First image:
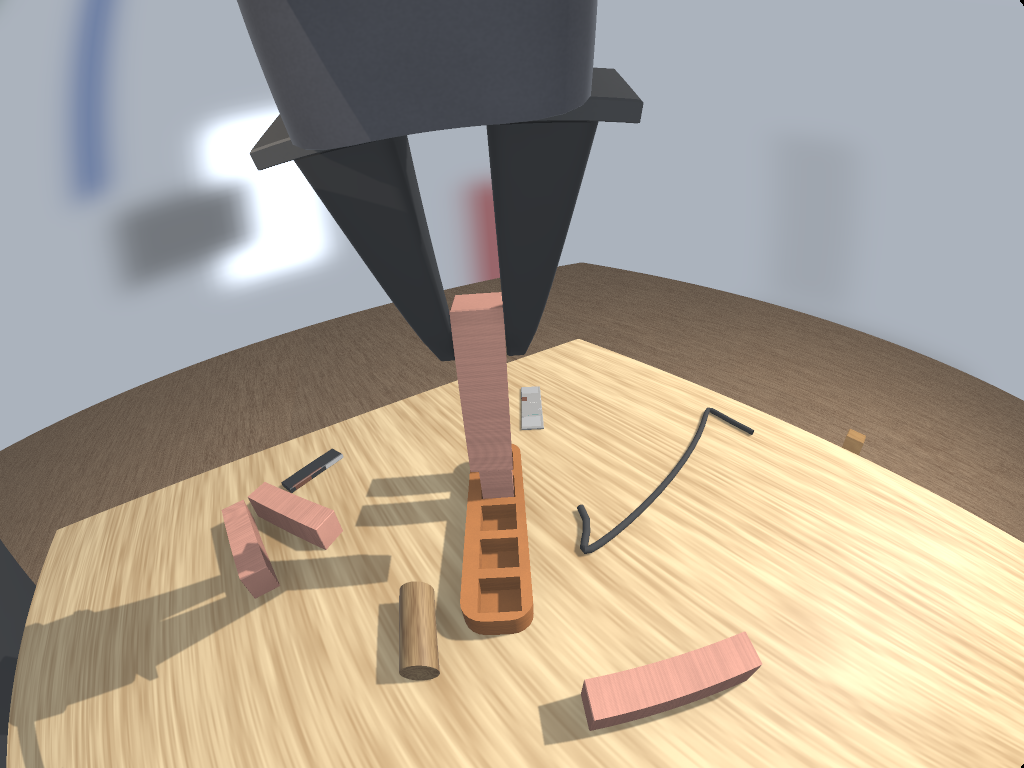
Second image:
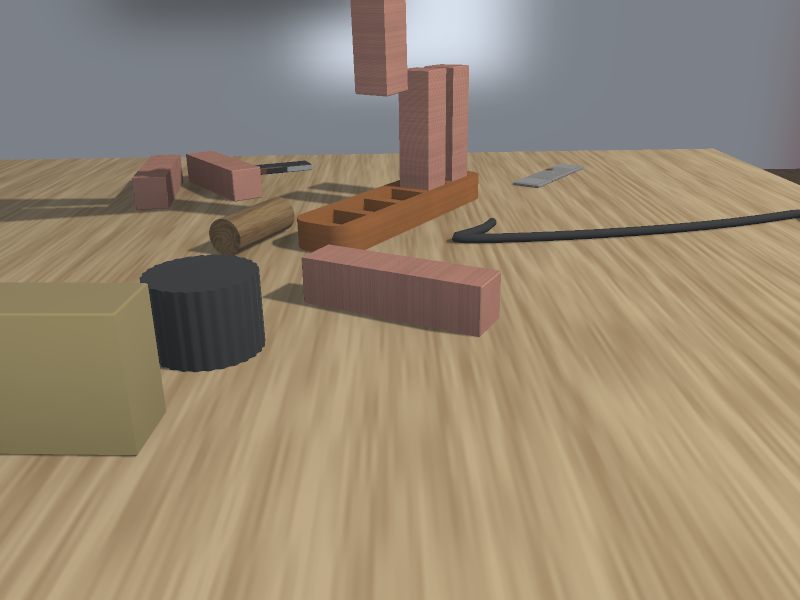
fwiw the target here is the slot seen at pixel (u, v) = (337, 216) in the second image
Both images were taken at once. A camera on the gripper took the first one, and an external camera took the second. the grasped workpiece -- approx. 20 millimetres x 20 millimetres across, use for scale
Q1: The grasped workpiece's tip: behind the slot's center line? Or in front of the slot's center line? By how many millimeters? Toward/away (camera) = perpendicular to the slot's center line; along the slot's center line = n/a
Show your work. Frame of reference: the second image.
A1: The second image: bottom at [381, 92], slot at [337, 216]
The first image: bottom at [491, 458], slot at [499, 594]
Let g be the gap along the axis, d the offset away from the second image's camera, and s the offset to the right in the second image
s ≈ 25.2 mm
In the second image it looks 64.5 mm out along the axis: 0.97 g + 0.26 d - 0.01 s = 64.5
In the first image it looks 65.8 mm out along the axis: 0.55 g + 0.73 d + 0.4 s = 65.8
Solving: g = 58.0 mm, d = 32.6 mm
So: 32.6 mm behind
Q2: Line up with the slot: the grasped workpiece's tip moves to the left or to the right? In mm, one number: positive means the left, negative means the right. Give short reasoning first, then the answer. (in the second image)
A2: Bottom at [381, 92], slot at [337, 216]
Gap along the axis ≈ 58.4 mm
Pushed straight in, it lands at [384, 200]
Its miss has a component of 47.0 px to the right
Scale that way ≈ 1.87 px/mm
Offset = 47.0 / 1.87 = 25.1 mm
So: 25.1
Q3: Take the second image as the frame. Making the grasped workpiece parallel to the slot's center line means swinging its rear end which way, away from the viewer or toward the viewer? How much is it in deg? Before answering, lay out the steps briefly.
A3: If it were straight, the grasped workpiece would be seen about 84° from end-on
It's seen about 81° from end-on
Its rear end leans 84 - 81 = 3° toward the viewer, so its bottom points away from the viewer
So: 3° away
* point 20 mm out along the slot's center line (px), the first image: [495, 572]
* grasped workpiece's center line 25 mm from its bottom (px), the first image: [487, 416]
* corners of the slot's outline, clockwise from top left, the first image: [478, 578], [520, 576], [522, 610], [477, 613]
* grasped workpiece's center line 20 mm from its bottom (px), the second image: [380, 52]
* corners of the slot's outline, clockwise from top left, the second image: [307, 218], [333, 209], [367, 214], [341, 224]
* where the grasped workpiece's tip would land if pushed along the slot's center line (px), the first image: [501, 536]
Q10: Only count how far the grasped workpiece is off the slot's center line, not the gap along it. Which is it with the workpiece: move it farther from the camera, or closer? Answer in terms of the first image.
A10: Move it closer to the camera, 40.5 mm.
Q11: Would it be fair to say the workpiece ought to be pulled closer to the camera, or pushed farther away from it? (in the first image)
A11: pulled
